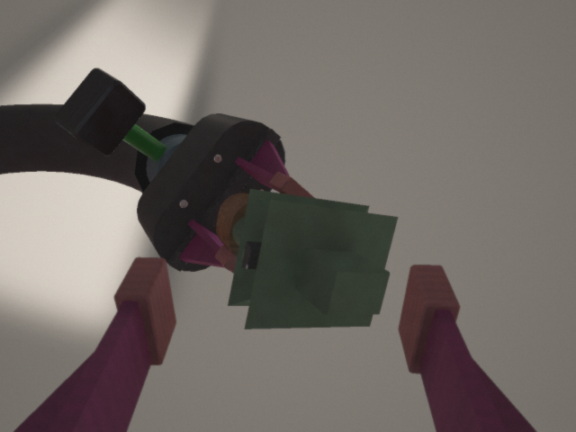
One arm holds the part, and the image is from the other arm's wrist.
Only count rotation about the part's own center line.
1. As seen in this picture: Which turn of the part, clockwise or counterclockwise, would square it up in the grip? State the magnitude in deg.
28 degrees clockwise
